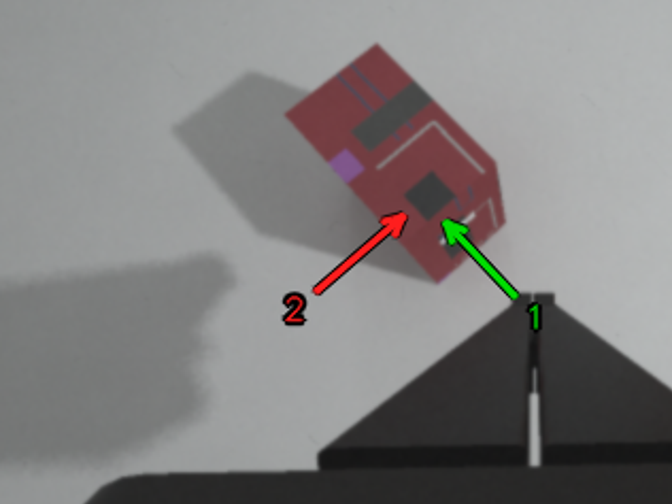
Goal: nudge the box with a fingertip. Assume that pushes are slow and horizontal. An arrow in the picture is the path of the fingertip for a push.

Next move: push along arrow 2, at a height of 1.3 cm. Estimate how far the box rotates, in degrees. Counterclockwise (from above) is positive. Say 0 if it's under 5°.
0
